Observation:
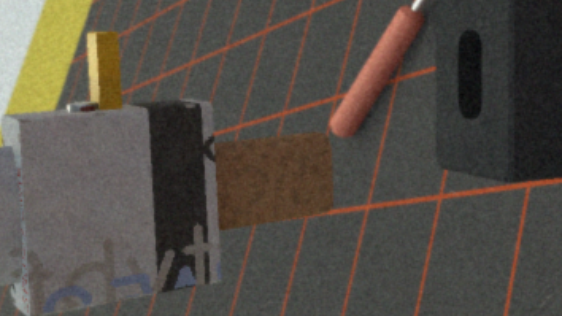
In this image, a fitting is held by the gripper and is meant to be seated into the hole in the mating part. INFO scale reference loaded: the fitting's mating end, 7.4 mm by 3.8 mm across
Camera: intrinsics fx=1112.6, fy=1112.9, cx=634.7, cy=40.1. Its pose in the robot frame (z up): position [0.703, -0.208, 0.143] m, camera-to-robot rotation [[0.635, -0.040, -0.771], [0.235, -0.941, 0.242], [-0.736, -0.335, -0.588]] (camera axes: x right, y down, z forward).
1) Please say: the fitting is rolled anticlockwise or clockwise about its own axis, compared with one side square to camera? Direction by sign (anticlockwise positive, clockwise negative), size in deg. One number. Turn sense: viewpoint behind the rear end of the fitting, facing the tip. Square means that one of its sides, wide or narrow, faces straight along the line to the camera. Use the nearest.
-9
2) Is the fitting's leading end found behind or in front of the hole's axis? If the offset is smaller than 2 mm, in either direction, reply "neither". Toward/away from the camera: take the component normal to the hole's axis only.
Behind
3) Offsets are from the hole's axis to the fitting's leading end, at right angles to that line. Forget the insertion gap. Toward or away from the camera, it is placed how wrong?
Too far away from the camera
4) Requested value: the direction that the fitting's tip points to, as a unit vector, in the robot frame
[0.00, 0.39, -0.92]
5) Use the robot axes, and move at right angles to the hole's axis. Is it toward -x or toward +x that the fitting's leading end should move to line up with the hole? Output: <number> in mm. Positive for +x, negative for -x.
5.7
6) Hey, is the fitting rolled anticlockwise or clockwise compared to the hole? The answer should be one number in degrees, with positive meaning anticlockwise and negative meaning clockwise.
-1
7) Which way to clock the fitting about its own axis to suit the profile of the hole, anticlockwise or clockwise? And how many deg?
1 deg anticlockwise
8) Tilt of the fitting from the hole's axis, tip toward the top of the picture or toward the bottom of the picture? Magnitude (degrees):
3 deg up
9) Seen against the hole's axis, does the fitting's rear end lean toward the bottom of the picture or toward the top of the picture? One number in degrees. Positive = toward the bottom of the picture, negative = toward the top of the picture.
3
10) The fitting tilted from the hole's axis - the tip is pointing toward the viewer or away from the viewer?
Away
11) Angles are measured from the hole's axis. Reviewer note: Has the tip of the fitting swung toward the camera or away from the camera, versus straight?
The tip has swung 4° away from the camera.
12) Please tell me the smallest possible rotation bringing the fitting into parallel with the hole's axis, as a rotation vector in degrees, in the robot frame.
[-3, -4, -2]
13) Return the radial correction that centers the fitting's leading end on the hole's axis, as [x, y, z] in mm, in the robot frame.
[5.7, 7.9, 3.2]
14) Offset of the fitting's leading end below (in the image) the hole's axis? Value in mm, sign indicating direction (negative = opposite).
8.3
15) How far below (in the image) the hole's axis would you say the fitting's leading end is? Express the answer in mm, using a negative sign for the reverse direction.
8.3
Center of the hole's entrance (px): (469, 74)
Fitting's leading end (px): (324, 171)
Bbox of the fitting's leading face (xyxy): [314, 131, 334, 212]
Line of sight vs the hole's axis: 63 deg
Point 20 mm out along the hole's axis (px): (252, 78)
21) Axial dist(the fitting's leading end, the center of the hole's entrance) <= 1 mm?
No
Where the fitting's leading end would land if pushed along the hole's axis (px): (444, 163)
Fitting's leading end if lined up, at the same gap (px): (345, 77)
